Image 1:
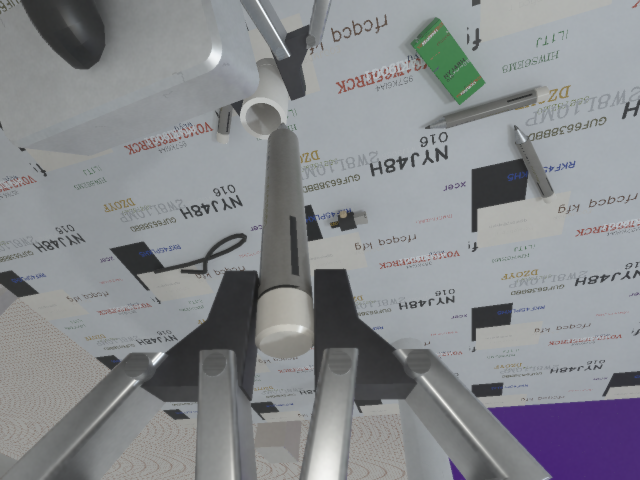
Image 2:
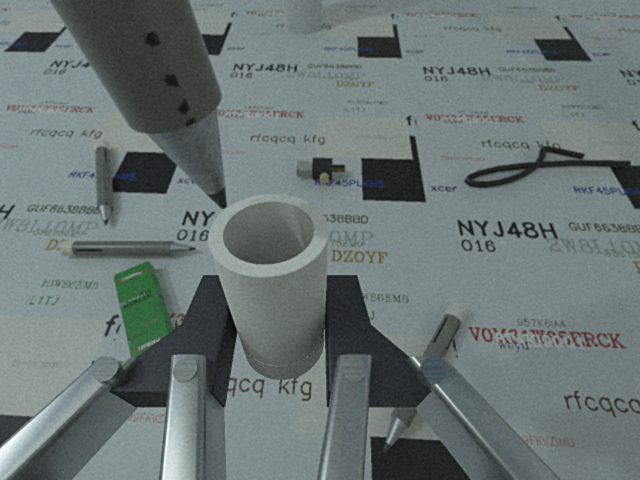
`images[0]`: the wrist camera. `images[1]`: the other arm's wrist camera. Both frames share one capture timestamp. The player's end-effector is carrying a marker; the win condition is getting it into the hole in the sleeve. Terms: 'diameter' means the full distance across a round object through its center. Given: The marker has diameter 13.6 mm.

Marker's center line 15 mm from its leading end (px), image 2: (190, 138)
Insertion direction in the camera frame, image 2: [0.00, 0.70, 0.71]
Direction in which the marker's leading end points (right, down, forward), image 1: [-0.08, -0.68, 0.73]
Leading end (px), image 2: (223, 206)
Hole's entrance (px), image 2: (269, 230)
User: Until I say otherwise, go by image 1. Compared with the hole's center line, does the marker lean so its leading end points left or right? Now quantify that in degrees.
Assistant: 2° left
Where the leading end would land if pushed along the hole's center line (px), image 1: (283, 120)
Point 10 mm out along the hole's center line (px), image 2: (262, 186)
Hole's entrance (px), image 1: (263, 119)
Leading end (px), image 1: (282, 123)
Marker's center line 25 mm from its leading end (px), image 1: (283, 148)
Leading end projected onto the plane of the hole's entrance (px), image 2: (226, 216)
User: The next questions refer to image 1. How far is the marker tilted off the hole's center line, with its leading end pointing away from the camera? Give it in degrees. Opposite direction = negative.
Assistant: 9
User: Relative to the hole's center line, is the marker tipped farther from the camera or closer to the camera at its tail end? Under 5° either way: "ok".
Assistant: Closer
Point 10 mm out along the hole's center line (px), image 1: (261, 131)
